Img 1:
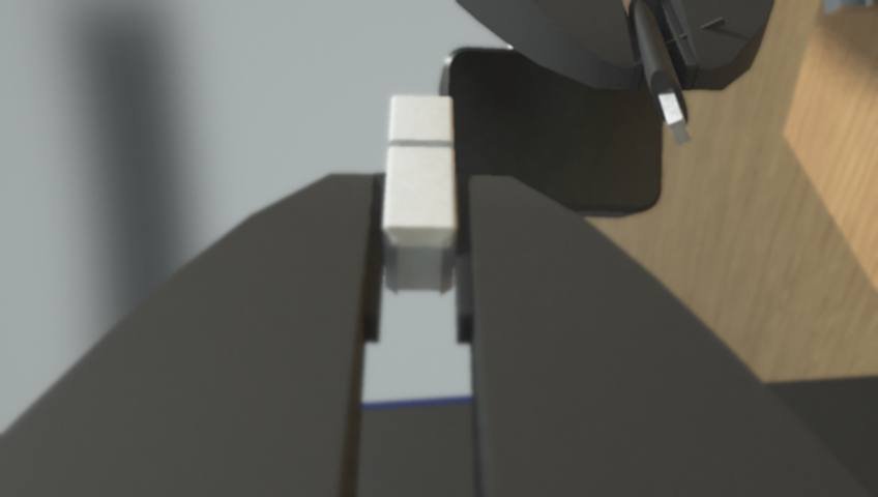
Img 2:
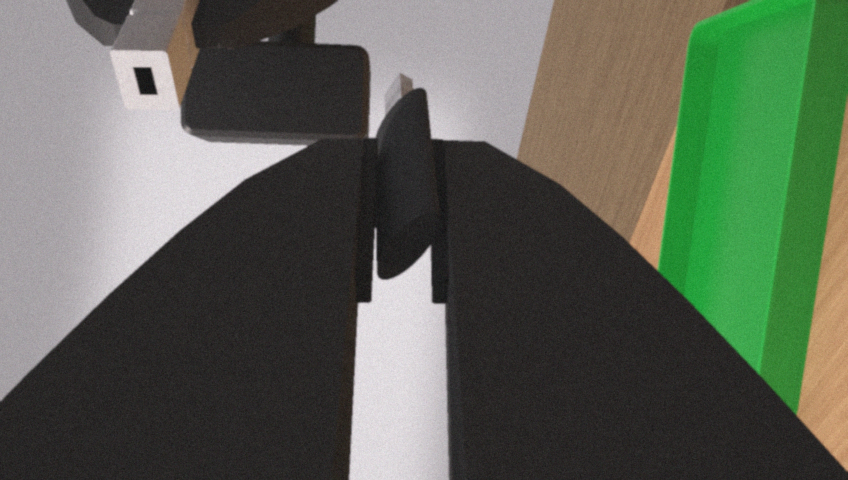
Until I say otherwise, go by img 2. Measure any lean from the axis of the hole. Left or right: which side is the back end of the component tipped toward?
Right
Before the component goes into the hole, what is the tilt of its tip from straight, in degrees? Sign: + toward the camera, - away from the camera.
-3°
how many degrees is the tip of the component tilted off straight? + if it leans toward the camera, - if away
-3°
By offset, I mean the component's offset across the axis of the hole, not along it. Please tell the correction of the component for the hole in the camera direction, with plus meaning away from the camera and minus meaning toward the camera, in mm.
+10.5 mm
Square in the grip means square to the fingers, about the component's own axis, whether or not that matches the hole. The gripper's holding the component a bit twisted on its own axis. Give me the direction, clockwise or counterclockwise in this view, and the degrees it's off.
Clockwise, 31°
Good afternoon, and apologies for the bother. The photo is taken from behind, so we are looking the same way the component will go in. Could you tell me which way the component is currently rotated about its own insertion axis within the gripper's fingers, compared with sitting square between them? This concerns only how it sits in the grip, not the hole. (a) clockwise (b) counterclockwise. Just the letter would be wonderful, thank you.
a
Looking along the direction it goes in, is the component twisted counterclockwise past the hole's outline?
No.
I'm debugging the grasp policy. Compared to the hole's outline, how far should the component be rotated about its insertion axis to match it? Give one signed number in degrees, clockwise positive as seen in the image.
-31°
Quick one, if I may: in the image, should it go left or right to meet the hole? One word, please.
left
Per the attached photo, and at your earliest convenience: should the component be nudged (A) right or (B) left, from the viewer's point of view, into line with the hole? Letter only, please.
B
